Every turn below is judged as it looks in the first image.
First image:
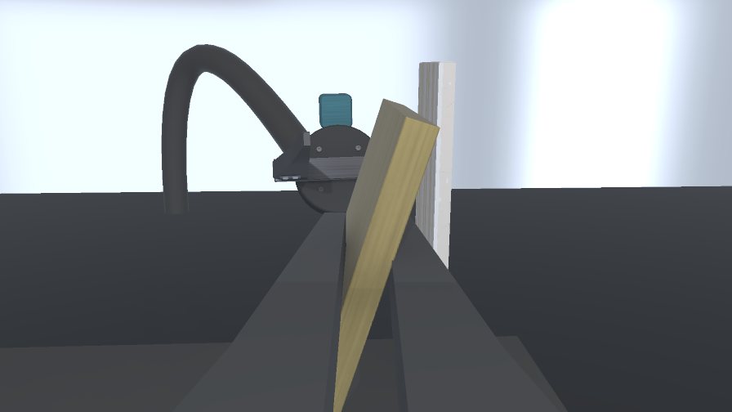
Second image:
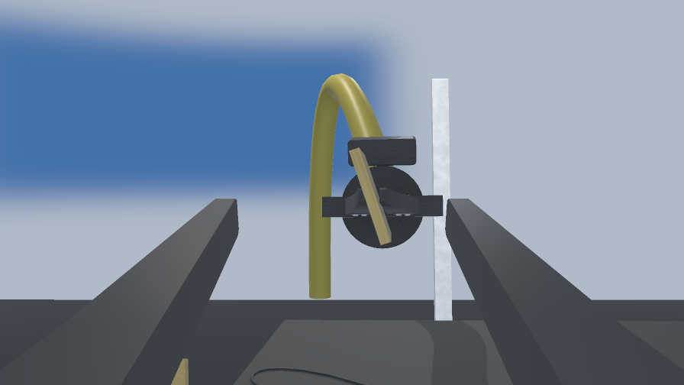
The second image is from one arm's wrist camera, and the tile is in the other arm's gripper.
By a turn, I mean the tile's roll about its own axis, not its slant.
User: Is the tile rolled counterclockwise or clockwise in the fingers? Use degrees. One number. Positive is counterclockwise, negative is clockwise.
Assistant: -18
